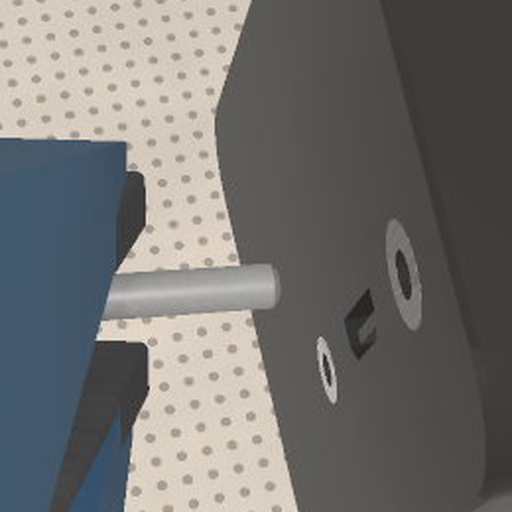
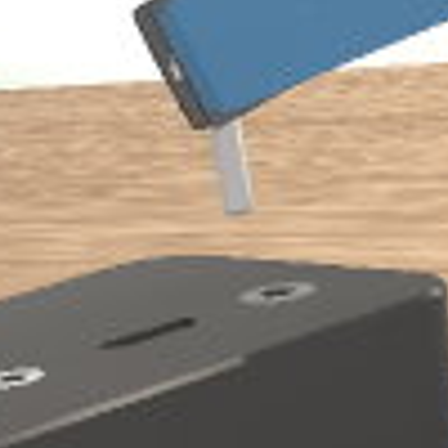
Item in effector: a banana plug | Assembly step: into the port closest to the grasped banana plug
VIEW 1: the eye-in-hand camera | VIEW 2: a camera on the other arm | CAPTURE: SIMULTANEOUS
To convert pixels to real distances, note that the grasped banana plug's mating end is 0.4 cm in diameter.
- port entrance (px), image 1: [403, 274]
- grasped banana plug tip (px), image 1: [276, 285]
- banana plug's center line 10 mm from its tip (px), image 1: [164, 293]
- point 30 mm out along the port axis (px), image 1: [64, 342]
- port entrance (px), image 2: [277, 292]
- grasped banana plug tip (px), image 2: [239, 214]
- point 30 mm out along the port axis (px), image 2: [245, 57]
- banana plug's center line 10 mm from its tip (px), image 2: [226, 135]
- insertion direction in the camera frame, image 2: [0.14, 0.95, 0.29]
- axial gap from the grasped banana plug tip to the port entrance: 11 mm
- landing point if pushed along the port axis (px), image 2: [251, 297]
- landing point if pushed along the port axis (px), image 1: [392, 262]

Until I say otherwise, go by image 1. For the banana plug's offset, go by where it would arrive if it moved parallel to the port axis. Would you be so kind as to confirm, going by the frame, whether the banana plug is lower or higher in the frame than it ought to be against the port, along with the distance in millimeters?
Higher, 1 mm

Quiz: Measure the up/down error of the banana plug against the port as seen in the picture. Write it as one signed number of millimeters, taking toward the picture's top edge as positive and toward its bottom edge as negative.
+1 mm

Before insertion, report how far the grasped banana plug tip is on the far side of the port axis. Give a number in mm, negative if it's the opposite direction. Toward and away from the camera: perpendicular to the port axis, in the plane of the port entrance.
3

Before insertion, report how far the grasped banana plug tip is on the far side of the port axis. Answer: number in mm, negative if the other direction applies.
3

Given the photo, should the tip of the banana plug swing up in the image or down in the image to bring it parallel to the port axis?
up

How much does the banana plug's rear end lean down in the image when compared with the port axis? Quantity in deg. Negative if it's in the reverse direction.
-7

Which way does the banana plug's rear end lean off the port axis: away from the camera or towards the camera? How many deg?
2° towards

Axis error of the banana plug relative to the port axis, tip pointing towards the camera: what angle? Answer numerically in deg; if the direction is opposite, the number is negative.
-2

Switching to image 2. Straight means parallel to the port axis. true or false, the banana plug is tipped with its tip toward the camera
true

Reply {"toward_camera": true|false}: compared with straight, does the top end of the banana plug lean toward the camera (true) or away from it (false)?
{"toward_camera": false}
